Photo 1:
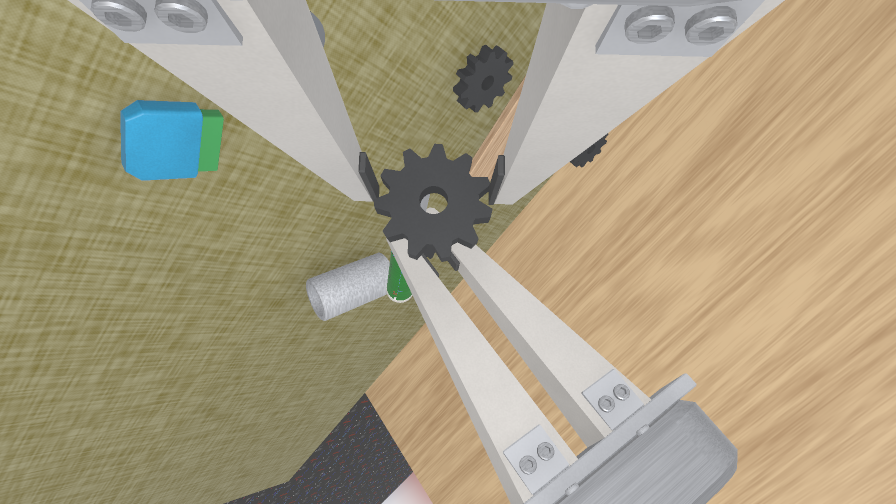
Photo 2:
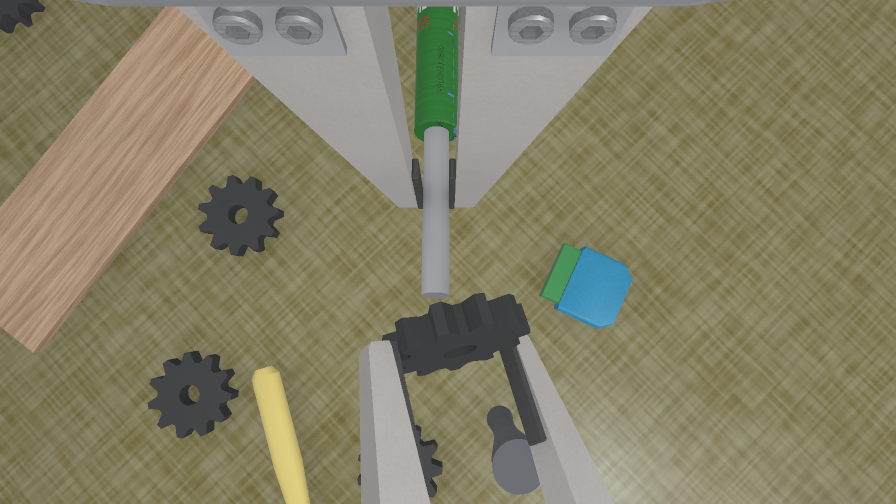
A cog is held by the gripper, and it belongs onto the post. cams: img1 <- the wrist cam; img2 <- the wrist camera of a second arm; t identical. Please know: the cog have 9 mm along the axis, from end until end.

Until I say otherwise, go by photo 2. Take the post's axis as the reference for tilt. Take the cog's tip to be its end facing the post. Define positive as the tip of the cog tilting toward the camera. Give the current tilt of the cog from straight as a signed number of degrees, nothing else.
-8
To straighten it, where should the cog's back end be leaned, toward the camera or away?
It should be leaned away from the camera.
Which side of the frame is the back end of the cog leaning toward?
Right
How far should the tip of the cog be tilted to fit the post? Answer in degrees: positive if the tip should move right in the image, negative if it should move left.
+15°
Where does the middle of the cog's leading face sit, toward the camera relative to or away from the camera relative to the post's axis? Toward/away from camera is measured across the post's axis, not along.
Toward
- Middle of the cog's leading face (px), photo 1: (434, 206)
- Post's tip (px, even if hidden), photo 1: (420, 185)
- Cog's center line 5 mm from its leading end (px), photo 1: (433, 202)
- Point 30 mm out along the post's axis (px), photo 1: (429, 139)
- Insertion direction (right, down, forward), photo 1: [-0.15, 0.41, 0.90]
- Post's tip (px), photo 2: (435, 295)
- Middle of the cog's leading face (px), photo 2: (452, 323)
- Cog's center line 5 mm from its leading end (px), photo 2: (457, 339)
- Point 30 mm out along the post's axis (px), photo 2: (434, 388)
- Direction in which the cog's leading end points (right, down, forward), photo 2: [-0.25, -0.86, 0.43]
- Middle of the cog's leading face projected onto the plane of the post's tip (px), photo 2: (452, 282)
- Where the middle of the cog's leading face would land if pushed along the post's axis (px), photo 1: (429, 222)
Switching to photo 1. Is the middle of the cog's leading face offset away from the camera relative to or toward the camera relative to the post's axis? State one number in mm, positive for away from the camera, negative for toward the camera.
-15.6
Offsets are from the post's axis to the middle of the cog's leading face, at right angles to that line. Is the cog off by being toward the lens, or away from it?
Toward the lens, 15.6 mm.
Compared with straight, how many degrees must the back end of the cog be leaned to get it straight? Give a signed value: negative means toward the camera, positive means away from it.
+16°
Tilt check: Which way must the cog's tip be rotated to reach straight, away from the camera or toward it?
The tip must be rotated 16° toward the camera.
